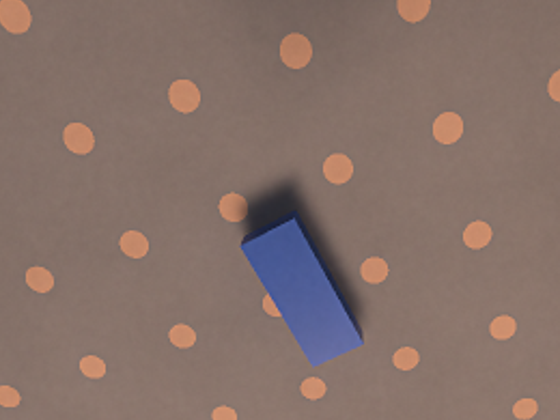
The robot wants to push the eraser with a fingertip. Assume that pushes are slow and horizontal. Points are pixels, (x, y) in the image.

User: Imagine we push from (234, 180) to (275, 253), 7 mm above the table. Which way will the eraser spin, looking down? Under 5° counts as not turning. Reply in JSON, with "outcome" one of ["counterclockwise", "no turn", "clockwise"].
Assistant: {"outcome": "no turn"}
